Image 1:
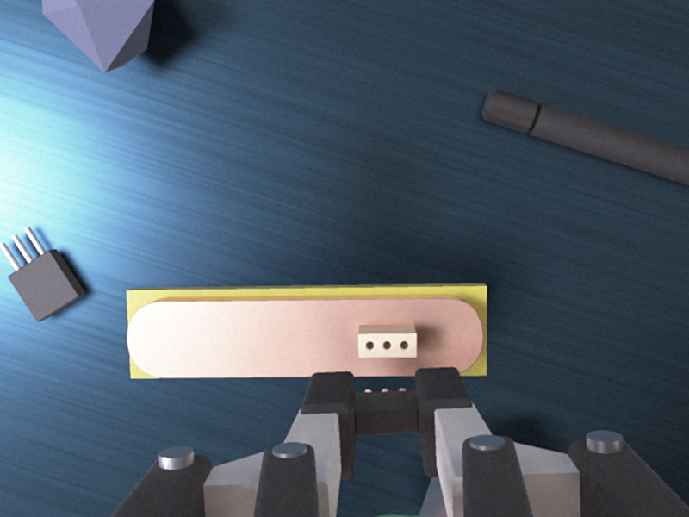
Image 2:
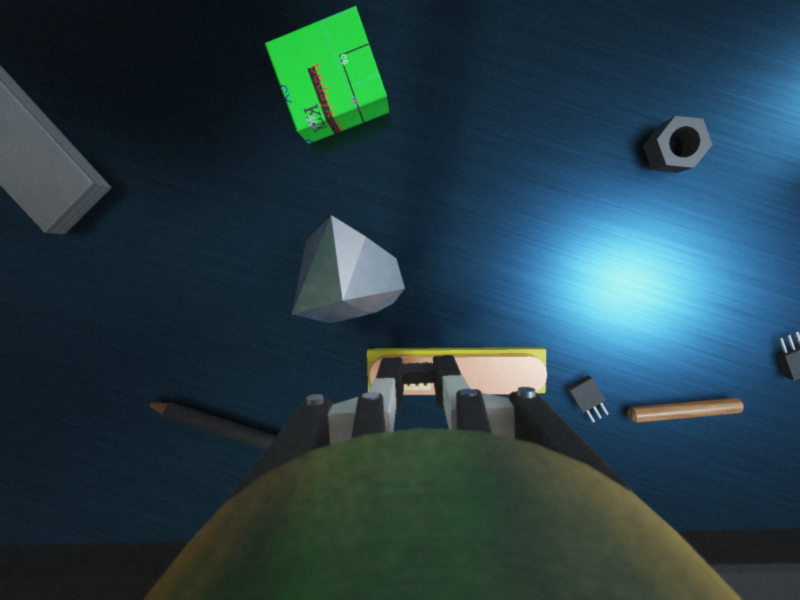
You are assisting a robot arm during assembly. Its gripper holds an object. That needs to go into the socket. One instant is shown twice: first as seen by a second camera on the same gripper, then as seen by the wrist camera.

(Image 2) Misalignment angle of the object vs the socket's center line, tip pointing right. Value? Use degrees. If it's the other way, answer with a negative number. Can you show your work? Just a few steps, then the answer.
Tip at [417, 363]
10 mm back along its center line: [418, 370]
If it were straight, that would be at [418, 370]
The difference has a component of 0.0 px left
At about 2.6 px/mm, that's 0.0 / 2.6 = 0.0 mm
Its tail end leans asin(0.0 / 10) = 0° that way
=> 0
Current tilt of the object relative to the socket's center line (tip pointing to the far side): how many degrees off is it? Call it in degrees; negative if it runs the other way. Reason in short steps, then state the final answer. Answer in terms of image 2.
If it were straight, the object would be seen about 15° from end-on
It's seen about 15° from end-on
Its tail end leans 15 - 15 = 0°
=> 0
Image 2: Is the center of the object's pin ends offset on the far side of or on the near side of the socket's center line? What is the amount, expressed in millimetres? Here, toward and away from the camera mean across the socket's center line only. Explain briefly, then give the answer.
Image 2: tip at [417, 363], socket at [416, 384]
Image 1: tip at [385, 392], socket at [387, 345]
Let g be the gap along the axis, d the offset away from image 2's camera, and s the offset to the right in image 2
s ≈ 0.8 mm
In image 2 it looks -8.4 mm out along the axis: 0.31 g + 0.95 d - 0.01 s = -8.4
In image 1 it looks 9.4 mm out along the axis: 0.22 g - 0.98 d - 0.03 s = 9.4
Solving: g = 1.4 mm, d = -9.3 mm
=> near side, 9.3 mm
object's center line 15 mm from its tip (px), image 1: [386, 414]
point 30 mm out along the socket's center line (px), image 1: [390, 384]
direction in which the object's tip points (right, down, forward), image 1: [0.04, -0.11, 0.99]
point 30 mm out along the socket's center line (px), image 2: [417, 412]
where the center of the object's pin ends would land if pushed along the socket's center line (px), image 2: [417, 362]
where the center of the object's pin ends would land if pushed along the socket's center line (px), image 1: [385, 390]
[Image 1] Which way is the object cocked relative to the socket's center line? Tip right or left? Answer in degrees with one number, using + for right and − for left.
0
